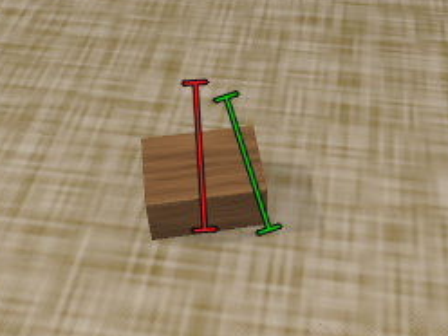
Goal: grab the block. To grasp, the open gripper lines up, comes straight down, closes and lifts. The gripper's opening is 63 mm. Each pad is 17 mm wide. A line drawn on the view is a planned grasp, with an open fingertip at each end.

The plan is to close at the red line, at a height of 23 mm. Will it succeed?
No.
